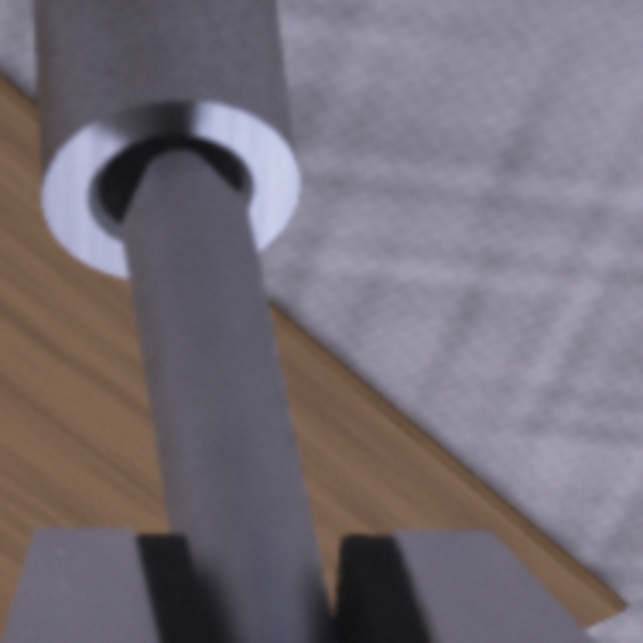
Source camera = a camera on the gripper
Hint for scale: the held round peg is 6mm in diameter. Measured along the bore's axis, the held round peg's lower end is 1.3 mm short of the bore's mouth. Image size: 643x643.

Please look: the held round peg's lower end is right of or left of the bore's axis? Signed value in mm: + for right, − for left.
0.3

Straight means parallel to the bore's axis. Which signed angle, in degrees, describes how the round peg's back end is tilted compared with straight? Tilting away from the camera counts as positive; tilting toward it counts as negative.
-2°

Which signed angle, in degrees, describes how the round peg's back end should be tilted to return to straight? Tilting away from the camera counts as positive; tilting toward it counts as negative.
+2°

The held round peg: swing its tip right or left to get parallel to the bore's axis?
Right

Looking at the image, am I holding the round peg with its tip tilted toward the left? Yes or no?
Yes

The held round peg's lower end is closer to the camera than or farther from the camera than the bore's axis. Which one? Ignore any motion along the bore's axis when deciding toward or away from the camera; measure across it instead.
Closer

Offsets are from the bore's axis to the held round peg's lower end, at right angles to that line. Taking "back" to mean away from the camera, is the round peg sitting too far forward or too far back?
too far forward

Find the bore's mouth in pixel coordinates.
(170, 194)

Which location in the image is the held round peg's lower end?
(176, 173)

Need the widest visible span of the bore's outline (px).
146 px

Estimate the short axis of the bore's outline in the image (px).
102 px

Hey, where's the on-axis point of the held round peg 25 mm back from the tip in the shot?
(251, 583)

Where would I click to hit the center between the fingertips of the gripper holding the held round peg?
(258, 597)

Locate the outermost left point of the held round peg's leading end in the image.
(145, 177)

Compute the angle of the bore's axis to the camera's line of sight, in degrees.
46 degrees

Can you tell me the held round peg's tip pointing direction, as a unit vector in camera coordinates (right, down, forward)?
[-0.07, -0.77, 0.64]

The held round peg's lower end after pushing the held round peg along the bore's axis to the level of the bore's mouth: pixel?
(174, 153)

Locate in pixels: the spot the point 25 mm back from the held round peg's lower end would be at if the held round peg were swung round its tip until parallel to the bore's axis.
(214, 598)

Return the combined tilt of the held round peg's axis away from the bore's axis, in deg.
4 degrees
